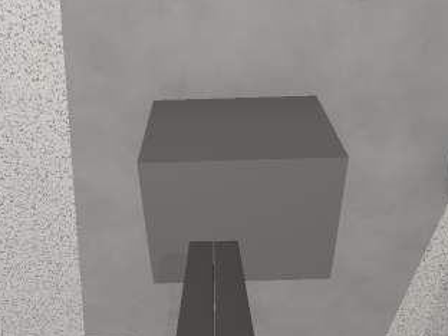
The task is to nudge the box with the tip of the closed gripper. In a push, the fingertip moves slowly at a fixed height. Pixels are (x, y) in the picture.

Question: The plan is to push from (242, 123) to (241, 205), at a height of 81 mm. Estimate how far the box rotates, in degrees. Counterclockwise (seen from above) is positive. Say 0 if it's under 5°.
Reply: 0
